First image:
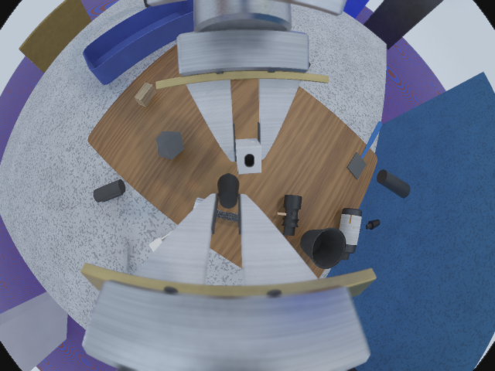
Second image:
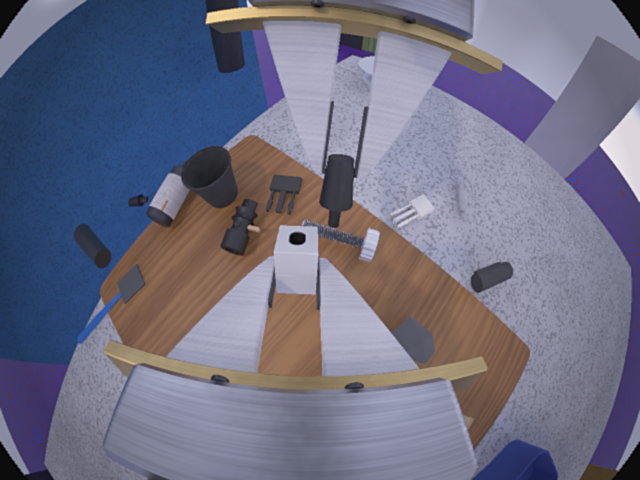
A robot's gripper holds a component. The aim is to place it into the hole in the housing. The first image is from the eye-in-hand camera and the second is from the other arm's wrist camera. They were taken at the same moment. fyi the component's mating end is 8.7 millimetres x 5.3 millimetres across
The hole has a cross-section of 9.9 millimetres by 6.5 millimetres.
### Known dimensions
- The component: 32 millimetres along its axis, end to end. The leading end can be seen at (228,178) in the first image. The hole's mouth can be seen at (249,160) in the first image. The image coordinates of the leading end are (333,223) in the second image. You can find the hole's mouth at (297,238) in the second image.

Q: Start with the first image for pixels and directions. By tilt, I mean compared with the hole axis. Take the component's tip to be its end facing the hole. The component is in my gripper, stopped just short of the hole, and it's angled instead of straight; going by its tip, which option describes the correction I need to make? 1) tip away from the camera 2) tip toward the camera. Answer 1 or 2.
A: 2

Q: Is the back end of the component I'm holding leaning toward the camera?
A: Yes.

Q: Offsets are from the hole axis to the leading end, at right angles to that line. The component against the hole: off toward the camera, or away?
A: away

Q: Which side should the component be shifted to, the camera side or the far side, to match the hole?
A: The camera side, 11.1 mm.

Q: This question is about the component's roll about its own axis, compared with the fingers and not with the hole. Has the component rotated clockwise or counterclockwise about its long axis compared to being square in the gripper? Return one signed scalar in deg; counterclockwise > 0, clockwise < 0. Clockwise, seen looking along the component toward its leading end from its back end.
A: 1
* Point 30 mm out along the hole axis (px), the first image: (255,179)
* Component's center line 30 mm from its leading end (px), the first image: (228,198)
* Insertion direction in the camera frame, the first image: [-0.10, -0.48, 0.87]
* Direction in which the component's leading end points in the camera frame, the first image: [-0.09, -0.44, 0.89]
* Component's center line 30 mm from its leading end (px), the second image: (340,163)
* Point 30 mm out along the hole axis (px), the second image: (298,170)
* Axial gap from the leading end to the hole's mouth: 1.0 mm
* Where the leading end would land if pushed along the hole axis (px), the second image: (333,225)
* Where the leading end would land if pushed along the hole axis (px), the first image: (228,177)
